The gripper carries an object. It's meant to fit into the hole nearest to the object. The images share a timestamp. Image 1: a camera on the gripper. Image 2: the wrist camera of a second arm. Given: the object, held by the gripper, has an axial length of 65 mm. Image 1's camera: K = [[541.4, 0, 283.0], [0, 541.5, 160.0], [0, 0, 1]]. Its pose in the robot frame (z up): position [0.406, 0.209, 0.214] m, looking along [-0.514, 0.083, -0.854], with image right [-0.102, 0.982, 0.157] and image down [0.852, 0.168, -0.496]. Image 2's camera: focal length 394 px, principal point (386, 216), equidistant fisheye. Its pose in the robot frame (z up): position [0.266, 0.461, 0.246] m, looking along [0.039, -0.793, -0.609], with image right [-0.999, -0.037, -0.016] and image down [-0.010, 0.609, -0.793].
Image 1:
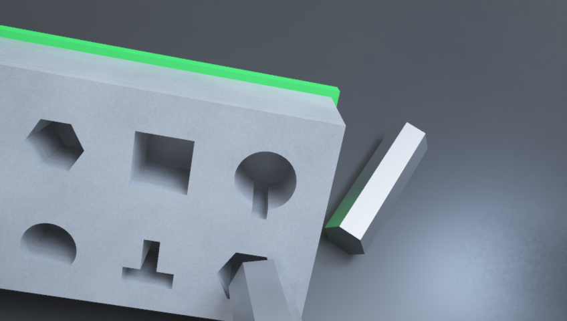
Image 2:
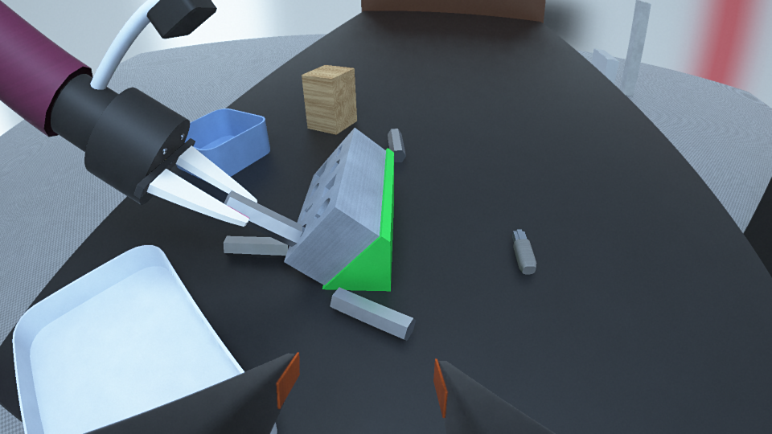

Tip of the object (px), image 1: (258, 283)
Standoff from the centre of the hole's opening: 2 mm
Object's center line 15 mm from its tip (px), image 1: (265, 311)
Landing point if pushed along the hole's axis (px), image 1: (258, 281)
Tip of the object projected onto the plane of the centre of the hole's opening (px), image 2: (298, 237)

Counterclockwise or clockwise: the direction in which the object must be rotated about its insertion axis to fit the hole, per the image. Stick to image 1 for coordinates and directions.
clockwise
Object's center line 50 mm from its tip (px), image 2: (242, 210)
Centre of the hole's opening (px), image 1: (246, 278)

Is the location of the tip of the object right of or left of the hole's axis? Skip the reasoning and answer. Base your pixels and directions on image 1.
Right

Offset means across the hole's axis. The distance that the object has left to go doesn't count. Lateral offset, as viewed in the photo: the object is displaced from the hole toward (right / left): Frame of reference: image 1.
Right

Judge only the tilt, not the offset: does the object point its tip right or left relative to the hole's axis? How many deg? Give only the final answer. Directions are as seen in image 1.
Left, 9 degrees

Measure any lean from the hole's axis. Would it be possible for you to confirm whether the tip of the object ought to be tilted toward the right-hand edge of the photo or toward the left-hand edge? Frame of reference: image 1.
It ought to be tilted toward the right-hand edge.
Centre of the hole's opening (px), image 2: (299, 233)
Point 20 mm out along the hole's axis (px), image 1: (244, 314)
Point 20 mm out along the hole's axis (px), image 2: (279, 221)
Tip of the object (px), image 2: (296, 236)

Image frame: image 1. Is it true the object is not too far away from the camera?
No

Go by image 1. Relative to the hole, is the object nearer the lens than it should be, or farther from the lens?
Farther
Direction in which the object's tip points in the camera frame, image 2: [0.77, 0.42, 0.49]
